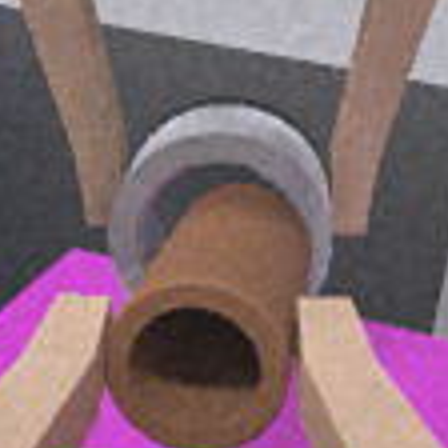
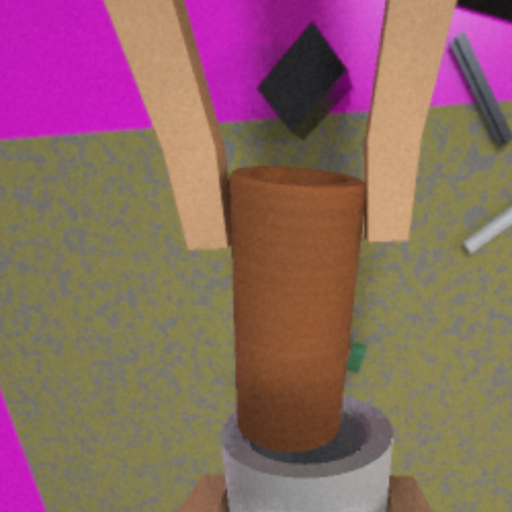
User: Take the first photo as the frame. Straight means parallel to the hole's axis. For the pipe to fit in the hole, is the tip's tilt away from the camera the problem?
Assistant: Yes
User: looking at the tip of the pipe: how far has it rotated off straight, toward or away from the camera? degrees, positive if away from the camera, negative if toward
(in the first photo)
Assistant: +4°
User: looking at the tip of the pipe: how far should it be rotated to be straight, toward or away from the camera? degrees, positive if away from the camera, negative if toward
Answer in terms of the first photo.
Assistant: -4°
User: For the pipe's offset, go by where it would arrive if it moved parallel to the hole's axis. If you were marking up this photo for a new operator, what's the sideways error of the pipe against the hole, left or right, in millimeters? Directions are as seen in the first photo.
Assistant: Right, 5.7 mm
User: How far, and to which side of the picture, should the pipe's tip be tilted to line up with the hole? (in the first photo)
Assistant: 5° to the left
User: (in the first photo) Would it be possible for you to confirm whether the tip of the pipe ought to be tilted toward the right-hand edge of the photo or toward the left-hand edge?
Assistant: It ought to be tilted toward the left-hand edge.
